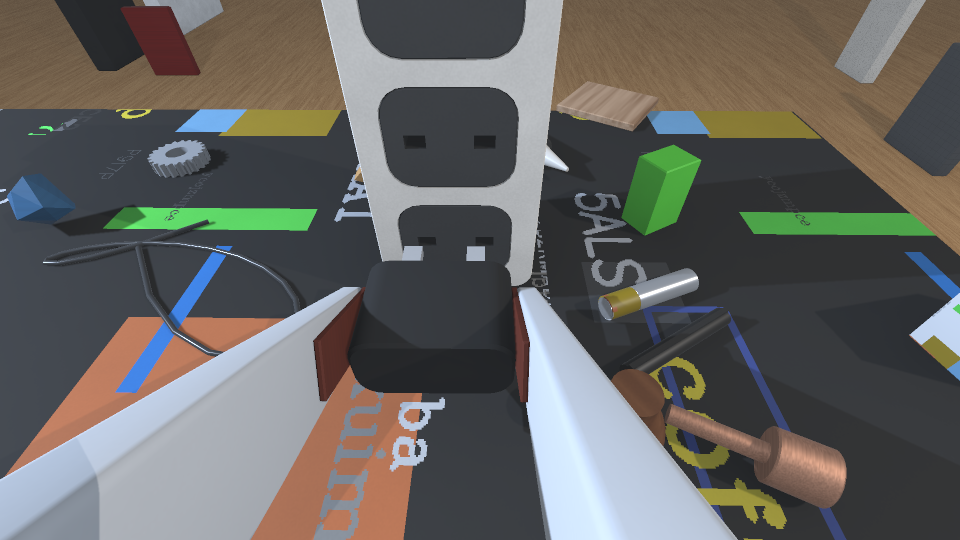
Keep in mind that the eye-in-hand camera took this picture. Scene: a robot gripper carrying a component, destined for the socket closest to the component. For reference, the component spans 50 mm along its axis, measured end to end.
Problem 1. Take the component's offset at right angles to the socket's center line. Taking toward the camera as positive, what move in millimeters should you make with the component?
-5.1 mm
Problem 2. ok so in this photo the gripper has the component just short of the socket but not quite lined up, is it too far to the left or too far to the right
too far to the left
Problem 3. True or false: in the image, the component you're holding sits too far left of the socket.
True
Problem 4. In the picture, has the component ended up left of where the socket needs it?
Yes
